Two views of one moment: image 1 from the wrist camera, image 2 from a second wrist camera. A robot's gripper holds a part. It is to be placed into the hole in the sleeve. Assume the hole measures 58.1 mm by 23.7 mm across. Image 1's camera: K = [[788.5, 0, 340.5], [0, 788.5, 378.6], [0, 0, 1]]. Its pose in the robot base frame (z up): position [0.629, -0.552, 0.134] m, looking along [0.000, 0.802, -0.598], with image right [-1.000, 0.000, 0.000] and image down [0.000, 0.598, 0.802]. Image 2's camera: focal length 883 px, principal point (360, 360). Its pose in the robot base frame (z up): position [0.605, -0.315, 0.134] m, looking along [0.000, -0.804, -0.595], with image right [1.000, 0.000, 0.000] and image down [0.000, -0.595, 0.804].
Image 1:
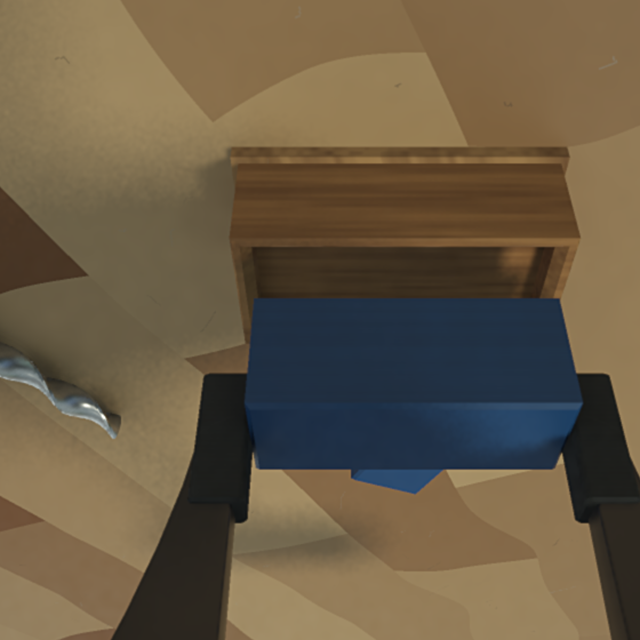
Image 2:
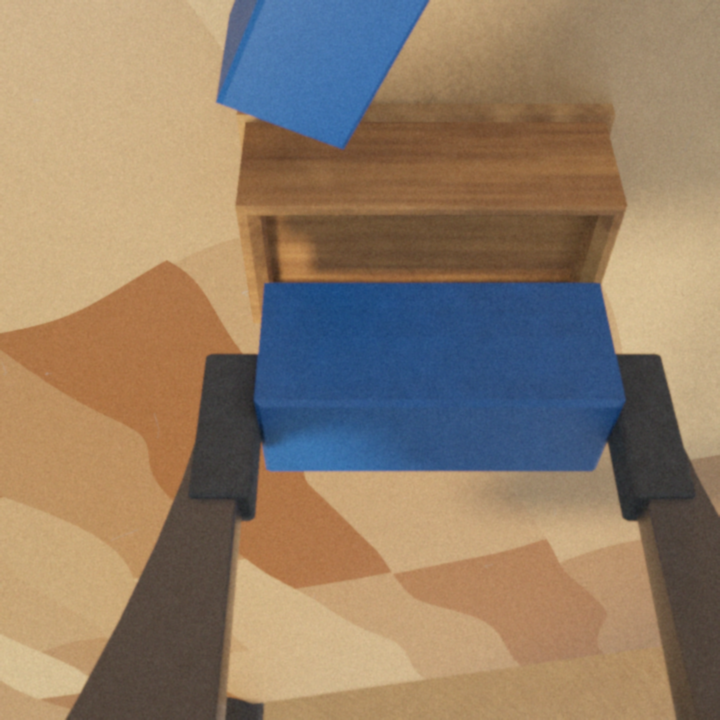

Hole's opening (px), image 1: (400, 296)
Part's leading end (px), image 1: (402, 332)
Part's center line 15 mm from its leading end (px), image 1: (406, 395)
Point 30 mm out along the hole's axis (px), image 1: (407, 420)
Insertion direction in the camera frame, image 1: [0.00, -0.80, 0.60]
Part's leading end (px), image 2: (428, 319)
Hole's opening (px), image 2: (425, 270)
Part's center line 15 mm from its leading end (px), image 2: (432, 390)
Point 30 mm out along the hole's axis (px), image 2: (434, 409)
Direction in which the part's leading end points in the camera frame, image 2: [0.00, -0.80, 0.60]
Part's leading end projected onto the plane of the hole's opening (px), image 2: (425, 275)
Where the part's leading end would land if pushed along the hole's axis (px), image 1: (400, 292)
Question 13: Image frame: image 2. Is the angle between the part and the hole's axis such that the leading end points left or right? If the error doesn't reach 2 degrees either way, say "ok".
ok
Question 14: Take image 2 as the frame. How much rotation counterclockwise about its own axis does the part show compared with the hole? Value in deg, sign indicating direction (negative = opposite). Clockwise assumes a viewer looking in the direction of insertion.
0
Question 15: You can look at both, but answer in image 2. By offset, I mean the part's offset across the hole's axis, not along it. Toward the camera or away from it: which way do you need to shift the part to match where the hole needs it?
Toward
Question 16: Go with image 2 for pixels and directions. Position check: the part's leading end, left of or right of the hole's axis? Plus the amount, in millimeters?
0.1 mm left
